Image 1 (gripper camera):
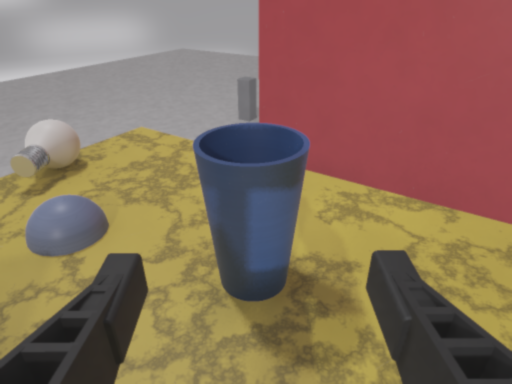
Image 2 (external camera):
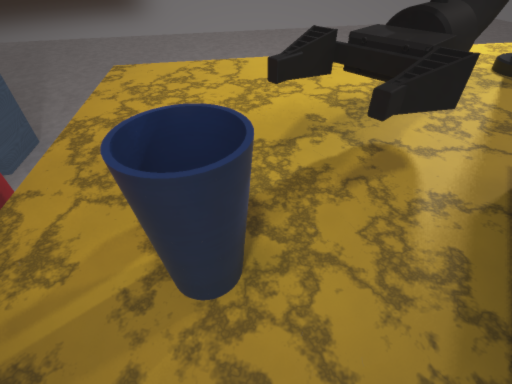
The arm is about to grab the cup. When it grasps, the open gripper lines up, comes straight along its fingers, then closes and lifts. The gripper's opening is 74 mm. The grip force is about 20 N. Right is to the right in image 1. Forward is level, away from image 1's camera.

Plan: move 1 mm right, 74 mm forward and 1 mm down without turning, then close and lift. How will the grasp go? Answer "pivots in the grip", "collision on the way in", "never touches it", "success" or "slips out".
slips out

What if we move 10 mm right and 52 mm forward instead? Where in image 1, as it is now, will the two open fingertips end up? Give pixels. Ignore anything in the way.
[197, 194] and [359, 192]

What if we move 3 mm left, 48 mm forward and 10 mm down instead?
[170, 218] and [330, 216]

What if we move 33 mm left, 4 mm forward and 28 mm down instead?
[72, 323] and [267, 321]
